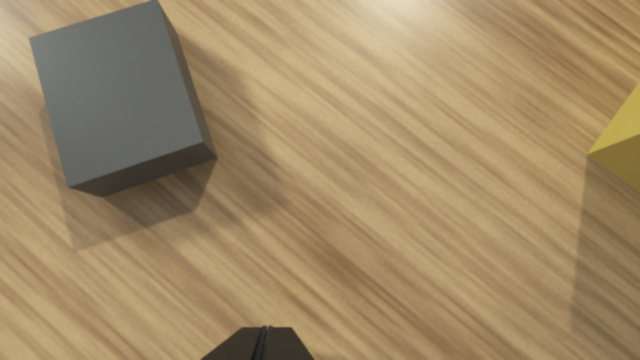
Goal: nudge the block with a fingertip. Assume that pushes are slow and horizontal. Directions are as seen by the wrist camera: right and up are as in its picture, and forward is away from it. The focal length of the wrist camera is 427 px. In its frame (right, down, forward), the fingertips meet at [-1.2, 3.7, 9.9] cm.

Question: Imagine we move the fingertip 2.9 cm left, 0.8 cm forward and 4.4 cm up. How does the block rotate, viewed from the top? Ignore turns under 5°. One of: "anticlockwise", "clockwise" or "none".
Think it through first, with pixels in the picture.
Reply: The push goes from [267, 339] to [157, 150].
In the picture, it goes mostly up.
The center of mass is at [128, 101].
The push's line passes through the center of mass.
Pushing up, through the center of mass, slides it with almost no turn.
Answer: none
